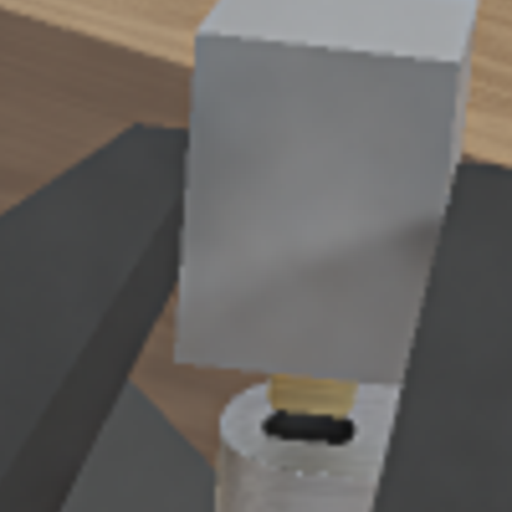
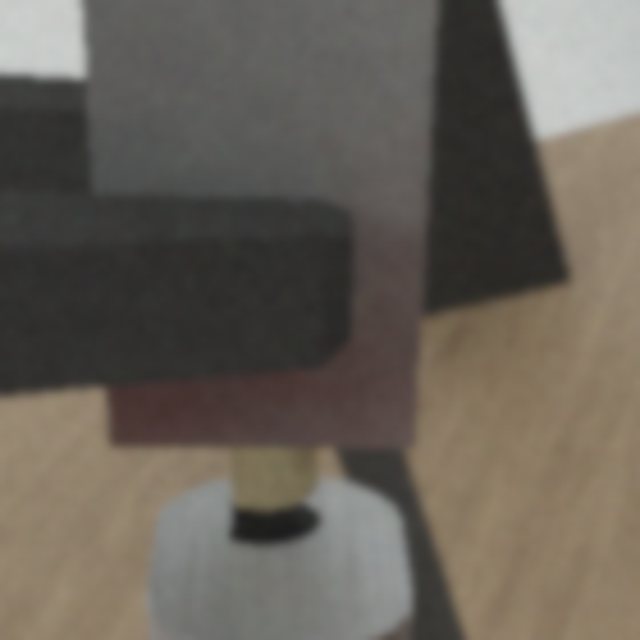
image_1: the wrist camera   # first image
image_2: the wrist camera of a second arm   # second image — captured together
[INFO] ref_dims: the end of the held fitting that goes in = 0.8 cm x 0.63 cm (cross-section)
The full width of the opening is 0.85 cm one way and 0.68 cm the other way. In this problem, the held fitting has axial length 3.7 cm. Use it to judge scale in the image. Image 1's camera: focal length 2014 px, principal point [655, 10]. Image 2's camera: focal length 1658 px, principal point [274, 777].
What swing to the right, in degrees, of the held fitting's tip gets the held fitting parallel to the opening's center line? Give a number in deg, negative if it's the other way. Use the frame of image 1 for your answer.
0

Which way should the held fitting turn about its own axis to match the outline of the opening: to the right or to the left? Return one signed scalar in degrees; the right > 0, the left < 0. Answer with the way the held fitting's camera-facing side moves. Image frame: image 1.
0
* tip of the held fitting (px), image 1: [311, 401]
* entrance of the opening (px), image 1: [309, 428]
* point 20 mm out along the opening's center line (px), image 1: [326, 224]
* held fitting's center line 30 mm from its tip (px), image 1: [338, 89]
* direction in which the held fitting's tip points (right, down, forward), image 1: [-0.13, 0.95, 0.27]
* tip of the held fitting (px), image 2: [264, 486]
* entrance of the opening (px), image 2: [264, 520]
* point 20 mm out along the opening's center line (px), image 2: [262, 246]
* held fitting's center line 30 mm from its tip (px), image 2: [260, 43]
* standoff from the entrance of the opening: 2.7 mm
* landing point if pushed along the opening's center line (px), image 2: [264, 520]
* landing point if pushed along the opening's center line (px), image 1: [309, 428]

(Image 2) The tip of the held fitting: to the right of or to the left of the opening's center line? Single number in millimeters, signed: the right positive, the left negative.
0.0
